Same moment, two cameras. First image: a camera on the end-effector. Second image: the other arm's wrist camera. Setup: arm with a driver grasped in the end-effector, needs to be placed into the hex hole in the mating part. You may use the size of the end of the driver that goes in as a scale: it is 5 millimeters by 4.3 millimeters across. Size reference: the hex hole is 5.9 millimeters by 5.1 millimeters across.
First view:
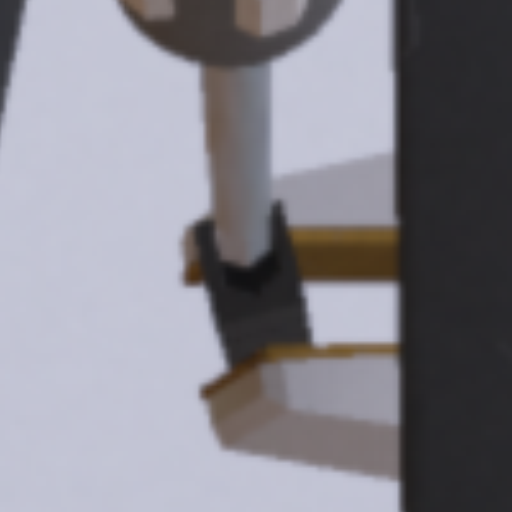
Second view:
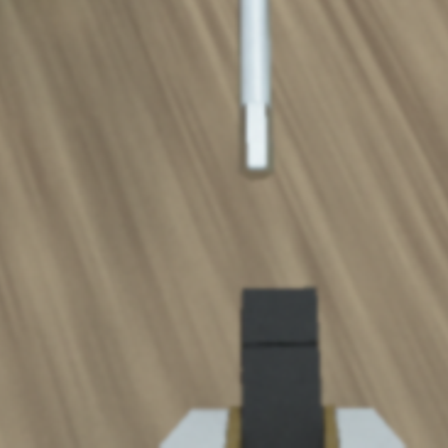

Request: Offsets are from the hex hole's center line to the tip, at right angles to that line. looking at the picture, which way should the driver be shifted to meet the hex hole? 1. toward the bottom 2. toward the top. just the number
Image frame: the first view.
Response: 2
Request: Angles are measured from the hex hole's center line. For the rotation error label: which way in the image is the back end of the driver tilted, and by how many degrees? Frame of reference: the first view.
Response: Right, 3°
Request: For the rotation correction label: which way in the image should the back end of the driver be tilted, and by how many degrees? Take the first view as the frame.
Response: Left, 3°
